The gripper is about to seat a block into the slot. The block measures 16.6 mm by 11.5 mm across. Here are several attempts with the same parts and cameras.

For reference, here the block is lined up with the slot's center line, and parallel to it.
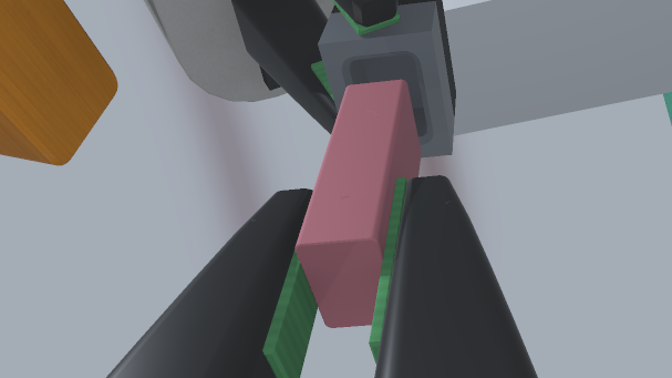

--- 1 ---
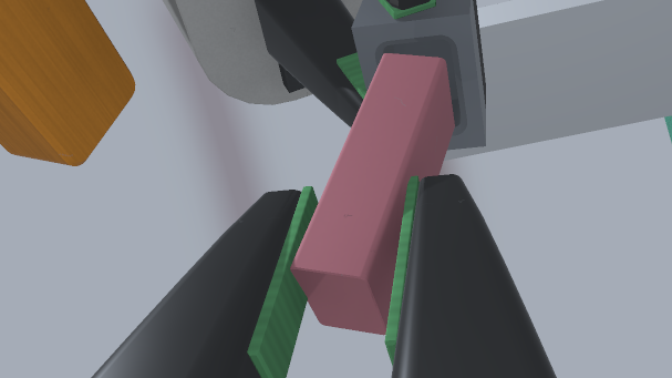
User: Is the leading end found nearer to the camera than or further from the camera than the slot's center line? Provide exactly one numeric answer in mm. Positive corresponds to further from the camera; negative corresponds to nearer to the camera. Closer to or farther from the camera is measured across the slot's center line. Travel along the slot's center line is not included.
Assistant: -2.7
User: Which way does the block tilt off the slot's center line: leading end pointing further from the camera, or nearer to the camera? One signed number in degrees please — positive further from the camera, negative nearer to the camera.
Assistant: -19
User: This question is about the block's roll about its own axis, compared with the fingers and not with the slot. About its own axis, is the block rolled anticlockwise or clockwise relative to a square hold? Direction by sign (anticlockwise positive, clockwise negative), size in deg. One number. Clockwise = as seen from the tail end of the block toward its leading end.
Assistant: -3
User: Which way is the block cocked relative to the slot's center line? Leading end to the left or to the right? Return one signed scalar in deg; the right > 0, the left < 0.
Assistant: 8
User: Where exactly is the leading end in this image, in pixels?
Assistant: (420, 92)
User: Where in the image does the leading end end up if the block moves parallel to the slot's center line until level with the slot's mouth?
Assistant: (423, 77)
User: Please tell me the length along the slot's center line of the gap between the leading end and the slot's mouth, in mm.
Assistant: 6.3 mm

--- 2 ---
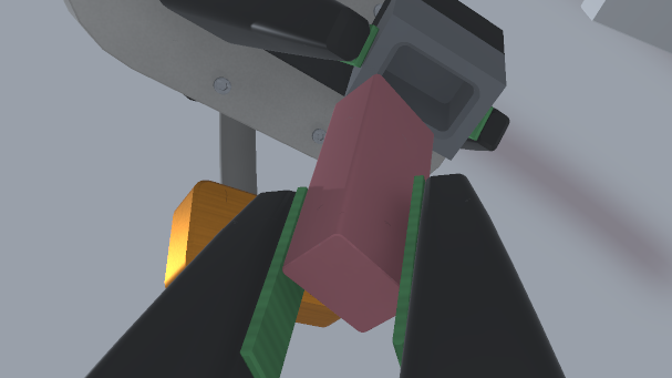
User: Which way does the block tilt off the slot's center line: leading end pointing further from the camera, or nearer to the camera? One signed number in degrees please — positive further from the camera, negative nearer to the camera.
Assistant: 0
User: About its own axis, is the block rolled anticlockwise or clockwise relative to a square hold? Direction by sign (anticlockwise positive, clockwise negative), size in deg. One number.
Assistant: 30
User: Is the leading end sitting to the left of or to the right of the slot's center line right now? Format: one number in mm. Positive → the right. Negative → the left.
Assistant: -6.6
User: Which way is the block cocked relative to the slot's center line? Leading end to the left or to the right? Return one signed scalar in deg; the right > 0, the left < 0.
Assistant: 0
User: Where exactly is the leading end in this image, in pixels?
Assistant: (385, 121)
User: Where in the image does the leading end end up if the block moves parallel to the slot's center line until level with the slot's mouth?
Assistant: (392, 86)
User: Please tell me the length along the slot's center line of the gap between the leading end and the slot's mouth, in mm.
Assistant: 13.8 mm

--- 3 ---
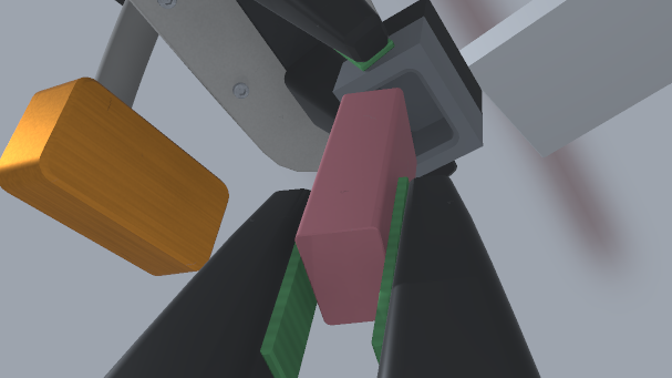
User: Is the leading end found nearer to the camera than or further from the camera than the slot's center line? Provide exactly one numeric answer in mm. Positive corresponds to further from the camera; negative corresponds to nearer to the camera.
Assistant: -4.8
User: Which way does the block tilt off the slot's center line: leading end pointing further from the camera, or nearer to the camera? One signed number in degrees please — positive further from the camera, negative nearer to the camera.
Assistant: 3
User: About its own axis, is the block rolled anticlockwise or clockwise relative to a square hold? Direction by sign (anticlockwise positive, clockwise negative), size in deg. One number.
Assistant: 0
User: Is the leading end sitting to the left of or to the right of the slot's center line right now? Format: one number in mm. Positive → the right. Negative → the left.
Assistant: -5.4
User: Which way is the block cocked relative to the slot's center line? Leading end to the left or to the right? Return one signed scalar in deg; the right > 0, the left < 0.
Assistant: 0
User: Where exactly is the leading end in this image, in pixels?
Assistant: (380, 131)
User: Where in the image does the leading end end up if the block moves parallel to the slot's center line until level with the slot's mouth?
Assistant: (388, 94)
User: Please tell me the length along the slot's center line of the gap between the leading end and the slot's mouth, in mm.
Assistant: 15.8 mm
